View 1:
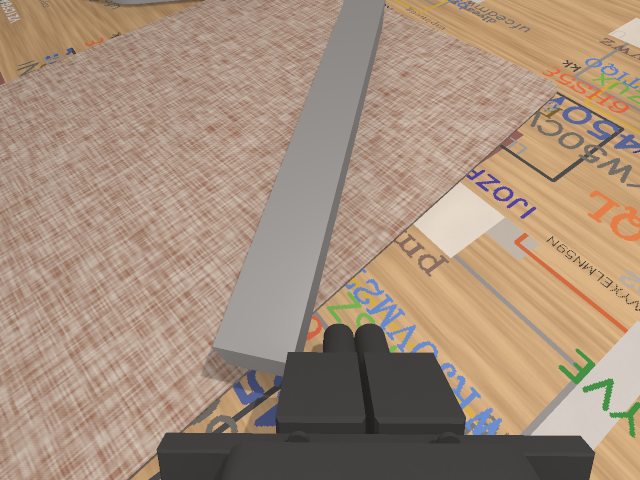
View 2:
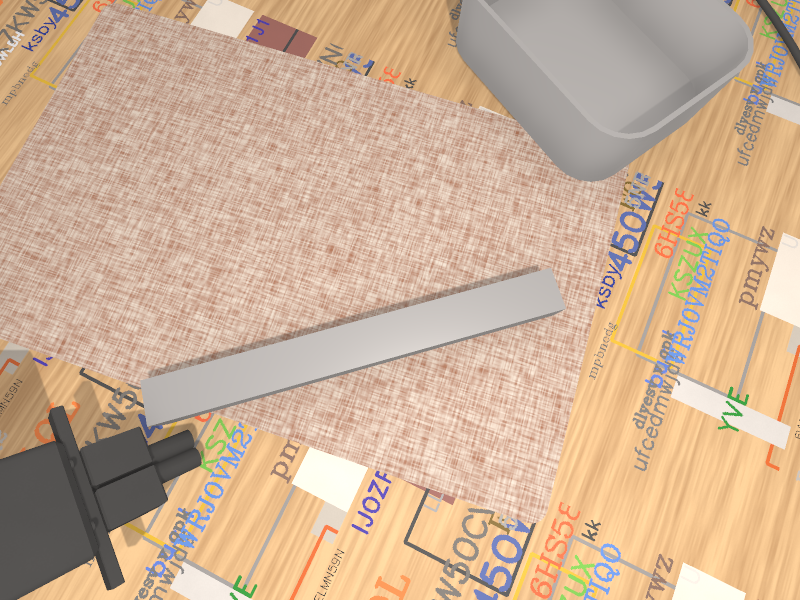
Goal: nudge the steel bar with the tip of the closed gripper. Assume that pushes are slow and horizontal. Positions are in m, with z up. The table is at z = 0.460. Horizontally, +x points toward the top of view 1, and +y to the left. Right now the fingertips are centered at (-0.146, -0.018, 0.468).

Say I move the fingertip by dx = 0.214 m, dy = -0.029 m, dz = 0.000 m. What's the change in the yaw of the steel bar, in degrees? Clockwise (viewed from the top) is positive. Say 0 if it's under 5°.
0

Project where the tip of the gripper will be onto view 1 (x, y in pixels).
(379, 46)
